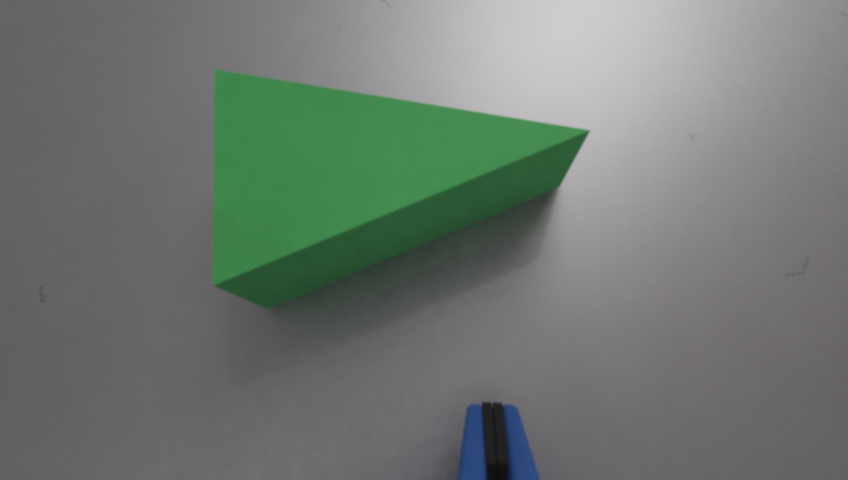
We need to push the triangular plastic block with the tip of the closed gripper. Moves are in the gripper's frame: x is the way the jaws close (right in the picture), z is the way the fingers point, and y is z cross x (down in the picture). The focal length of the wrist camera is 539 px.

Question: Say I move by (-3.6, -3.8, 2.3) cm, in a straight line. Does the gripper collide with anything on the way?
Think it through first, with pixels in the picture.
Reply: Path of the gripper's tip: (491, 416) to (348, 235)
Height above the table: 1.2 cm to 2.1 cm
After 4.8 cm, a finger hits the triangular plastic block at (349, 248).
Answer: Yes
